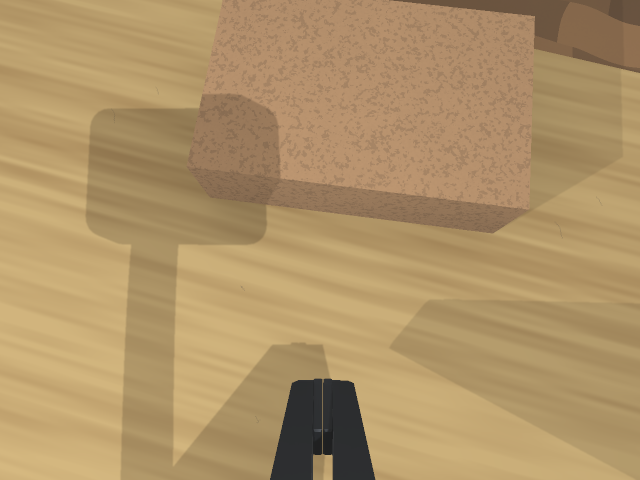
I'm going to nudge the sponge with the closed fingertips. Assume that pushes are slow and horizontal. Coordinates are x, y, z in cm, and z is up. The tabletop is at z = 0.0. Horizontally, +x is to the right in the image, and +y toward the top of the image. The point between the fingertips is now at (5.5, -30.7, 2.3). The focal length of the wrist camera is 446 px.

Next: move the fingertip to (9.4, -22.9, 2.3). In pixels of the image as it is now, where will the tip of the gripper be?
(449, 127)

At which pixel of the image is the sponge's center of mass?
(363, 111)

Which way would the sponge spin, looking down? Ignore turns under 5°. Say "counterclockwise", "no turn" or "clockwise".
counterclockwise

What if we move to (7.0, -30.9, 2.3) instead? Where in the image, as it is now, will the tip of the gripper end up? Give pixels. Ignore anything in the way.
(379, 399)

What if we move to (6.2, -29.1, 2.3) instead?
(350, 329)

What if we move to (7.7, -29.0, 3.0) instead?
(405, 324)
